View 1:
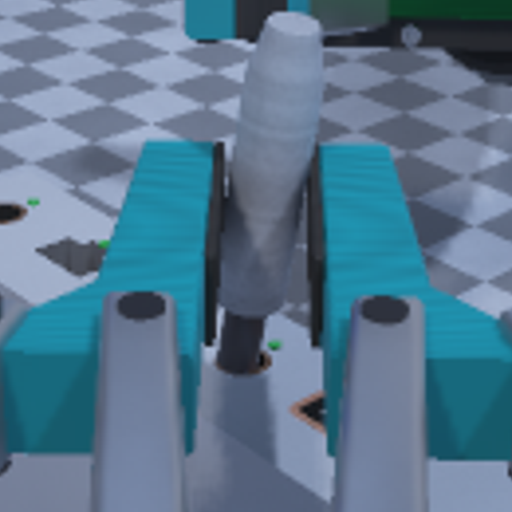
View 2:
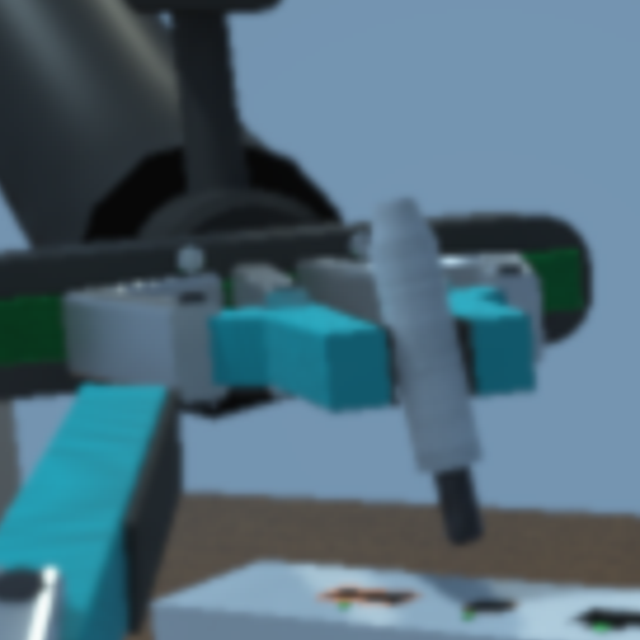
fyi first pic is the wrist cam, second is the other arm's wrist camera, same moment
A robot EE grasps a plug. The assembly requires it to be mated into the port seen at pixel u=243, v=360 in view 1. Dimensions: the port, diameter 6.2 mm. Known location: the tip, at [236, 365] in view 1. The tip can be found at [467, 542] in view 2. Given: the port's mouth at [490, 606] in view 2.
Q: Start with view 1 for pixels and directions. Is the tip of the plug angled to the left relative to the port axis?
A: Yes
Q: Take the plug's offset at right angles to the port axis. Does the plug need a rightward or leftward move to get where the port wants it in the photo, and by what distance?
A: Rightward, 0.8 mm
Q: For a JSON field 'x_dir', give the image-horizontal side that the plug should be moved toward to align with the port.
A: right
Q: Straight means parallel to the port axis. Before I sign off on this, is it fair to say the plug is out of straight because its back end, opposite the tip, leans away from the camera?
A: No
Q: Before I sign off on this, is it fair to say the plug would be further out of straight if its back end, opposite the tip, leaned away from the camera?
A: No
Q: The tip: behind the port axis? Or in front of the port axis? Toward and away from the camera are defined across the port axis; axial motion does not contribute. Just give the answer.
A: In front
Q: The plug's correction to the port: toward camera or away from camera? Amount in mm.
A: Away from camera, 11.7 mm.
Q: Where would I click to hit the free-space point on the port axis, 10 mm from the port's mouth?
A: [244, 296]
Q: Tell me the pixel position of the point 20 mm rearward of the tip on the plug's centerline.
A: [258, 234]
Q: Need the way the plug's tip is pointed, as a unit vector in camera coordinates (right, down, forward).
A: [-0.16, 0.87, 0.46]
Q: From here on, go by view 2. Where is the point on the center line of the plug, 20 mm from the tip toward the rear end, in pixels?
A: [436, 403]
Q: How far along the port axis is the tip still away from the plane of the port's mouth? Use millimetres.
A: 6.5 mm
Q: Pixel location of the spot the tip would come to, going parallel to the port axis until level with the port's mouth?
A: [470, 587]
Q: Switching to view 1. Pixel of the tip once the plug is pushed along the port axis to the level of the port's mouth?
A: [236, 408]
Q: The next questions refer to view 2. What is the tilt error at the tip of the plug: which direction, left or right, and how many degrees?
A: Right, 8°
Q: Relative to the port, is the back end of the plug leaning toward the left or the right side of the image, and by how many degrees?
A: Toward the left side, 8 degrees
